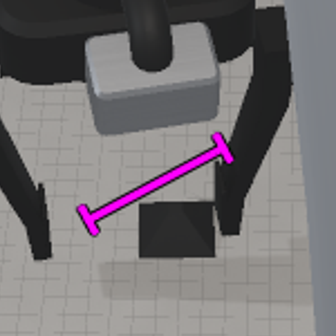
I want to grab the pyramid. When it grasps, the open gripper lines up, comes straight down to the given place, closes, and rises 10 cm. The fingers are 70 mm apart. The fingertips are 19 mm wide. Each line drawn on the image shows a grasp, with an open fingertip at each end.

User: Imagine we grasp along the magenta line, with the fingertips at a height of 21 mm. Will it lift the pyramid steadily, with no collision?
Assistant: No
